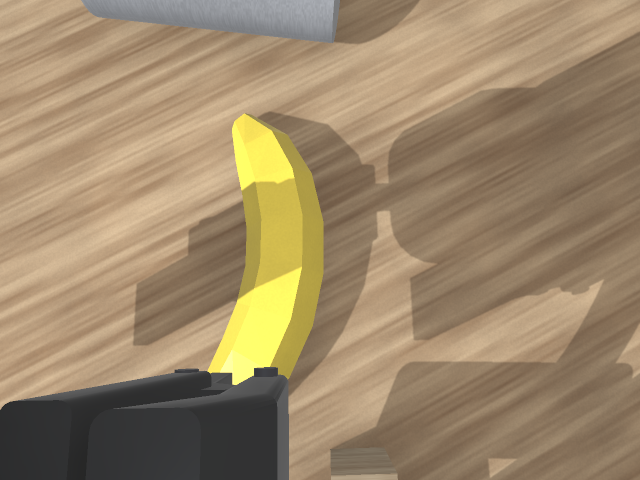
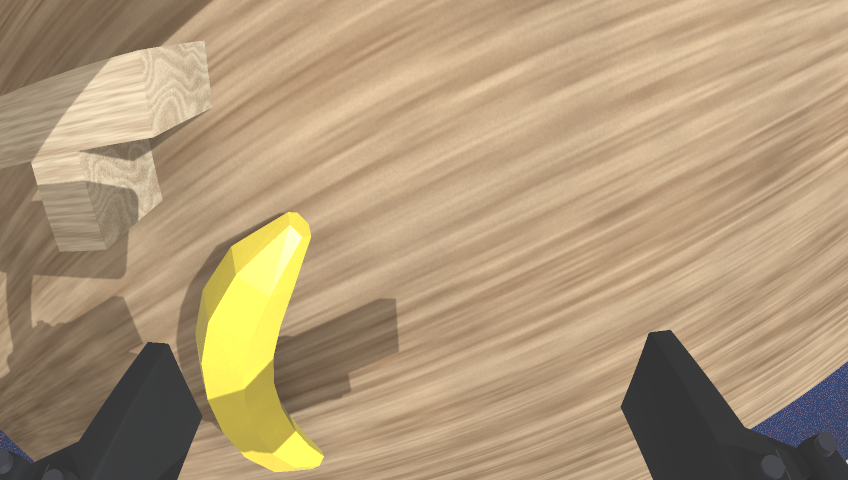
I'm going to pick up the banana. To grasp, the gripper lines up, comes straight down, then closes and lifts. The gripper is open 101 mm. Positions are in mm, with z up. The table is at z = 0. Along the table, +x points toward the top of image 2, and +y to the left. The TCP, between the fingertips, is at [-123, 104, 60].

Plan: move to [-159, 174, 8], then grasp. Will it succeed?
Yes
